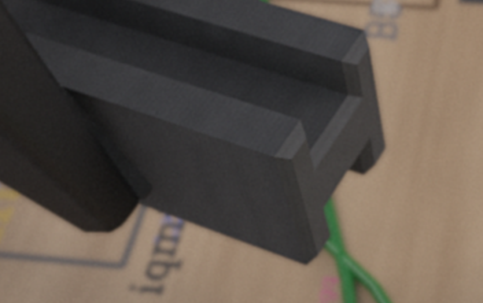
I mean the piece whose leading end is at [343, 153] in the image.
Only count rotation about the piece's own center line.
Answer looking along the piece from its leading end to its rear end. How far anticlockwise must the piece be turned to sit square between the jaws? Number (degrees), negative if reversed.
0
